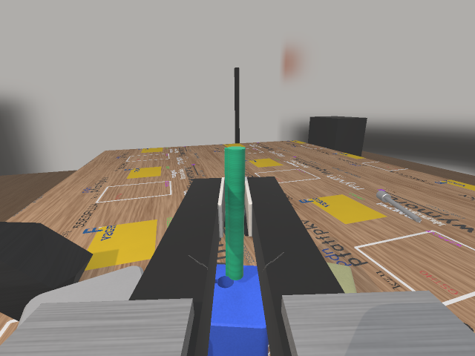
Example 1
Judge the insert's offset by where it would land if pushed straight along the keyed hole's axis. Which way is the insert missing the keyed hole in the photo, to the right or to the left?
It's missing it to the right.

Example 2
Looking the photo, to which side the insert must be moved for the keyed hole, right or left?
Left

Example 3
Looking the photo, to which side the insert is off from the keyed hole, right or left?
Right
